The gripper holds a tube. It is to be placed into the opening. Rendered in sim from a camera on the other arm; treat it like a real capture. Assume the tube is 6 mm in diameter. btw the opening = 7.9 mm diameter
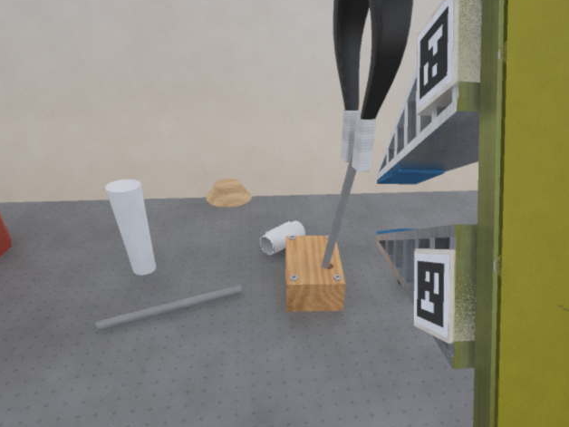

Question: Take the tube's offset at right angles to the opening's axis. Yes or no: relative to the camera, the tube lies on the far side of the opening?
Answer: No
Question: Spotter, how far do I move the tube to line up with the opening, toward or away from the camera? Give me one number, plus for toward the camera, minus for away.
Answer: -3.0 mm
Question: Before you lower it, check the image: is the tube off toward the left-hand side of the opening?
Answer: Yes
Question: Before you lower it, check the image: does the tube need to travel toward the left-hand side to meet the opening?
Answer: No
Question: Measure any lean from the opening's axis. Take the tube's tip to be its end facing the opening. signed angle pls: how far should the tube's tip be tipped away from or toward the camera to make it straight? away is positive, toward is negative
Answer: -3°
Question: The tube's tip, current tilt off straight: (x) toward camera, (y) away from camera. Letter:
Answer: y
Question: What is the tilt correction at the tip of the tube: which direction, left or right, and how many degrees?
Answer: Right, 10°
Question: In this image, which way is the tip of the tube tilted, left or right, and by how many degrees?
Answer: Left, 10 degrees
